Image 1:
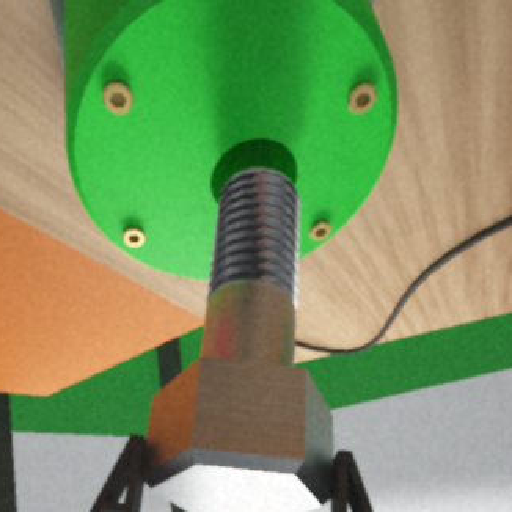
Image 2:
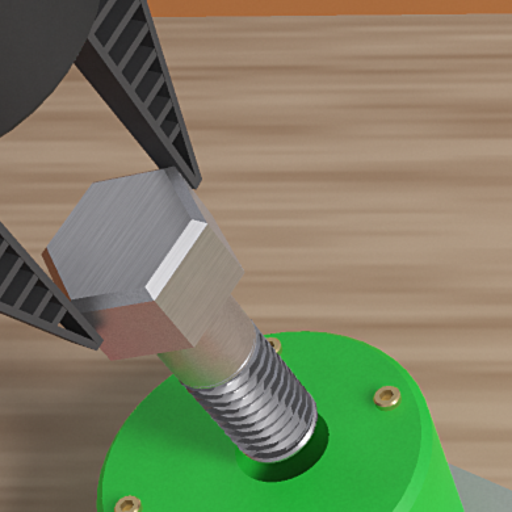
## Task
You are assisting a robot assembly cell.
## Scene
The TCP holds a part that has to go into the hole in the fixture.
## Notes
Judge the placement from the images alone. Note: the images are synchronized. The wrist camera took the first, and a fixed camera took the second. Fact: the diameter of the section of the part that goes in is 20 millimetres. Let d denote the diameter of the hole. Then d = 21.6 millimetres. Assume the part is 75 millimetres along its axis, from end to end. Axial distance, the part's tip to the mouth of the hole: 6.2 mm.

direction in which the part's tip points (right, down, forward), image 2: [0.41, 0.57, 0.72]
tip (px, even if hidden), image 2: (277, 425)
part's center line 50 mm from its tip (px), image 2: (176, 304)
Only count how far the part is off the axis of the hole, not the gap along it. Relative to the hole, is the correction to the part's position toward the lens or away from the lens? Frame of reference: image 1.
Toward the lens
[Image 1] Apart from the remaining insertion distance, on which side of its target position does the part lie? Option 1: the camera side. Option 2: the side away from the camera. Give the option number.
2
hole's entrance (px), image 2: (281, 443)
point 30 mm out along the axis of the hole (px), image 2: (242, 353)
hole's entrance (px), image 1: (254, 181)
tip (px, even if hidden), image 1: (259, 202)
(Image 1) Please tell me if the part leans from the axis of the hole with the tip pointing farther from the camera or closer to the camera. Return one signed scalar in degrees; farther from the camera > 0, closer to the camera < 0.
4
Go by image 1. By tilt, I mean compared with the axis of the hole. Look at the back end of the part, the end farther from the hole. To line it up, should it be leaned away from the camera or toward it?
Away
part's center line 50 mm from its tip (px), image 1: (245, 378)
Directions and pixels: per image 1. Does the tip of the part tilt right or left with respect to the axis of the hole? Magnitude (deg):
right, 11 deg
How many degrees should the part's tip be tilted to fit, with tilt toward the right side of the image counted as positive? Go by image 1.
-11°
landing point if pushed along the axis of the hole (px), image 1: (255, 183)
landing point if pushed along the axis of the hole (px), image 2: (285, 443)
